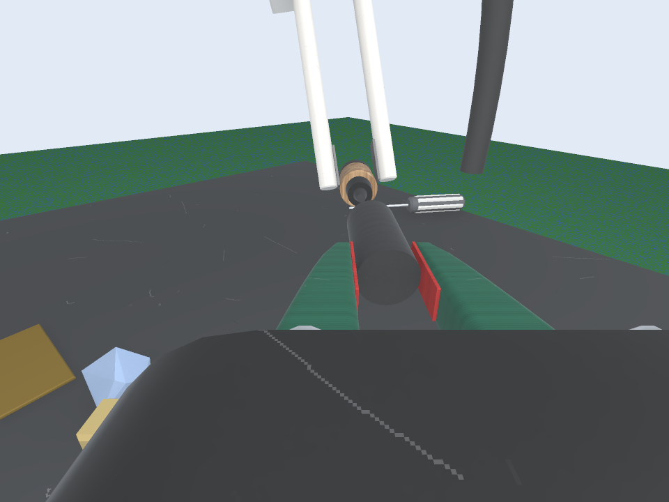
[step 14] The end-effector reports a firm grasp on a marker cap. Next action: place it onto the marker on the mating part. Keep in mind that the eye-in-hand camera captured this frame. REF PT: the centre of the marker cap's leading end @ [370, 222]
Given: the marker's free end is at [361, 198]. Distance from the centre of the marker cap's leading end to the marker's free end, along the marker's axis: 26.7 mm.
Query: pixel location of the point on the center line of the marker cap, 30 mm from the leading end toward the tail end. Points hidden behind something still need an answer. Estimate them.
[383, 262]
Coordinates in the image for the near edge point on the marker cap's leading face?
[364, 201]
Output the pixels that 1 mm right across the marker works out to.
2.3
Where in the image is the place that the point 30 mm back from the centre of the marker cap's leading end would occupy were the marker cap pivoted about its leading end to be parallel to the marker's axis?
[380, 258]
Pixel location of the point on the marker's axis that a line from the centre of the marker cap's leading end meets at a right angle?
[366, 218]
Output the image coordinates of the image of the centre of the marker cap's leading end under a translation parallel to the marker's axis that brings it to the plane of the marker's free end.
[364, 201]
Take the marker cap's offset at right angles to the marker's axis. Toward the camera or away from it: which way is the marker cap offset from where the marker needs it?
Away
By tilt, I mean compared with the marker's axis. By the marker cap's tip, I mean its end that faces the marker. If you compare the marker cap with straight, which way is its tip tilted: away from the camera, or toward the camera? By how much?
Toward the camera, 3 degrees
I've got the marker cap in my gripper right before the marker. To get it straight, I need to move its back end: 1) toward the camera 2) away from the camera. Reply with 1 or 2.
1
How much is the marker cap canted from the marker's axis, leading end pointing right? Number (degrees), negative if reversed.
-1
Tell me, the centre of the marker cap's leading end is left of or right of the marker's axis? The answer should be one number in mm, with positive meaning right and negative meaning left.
+1.0
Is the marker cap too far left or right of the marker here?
right
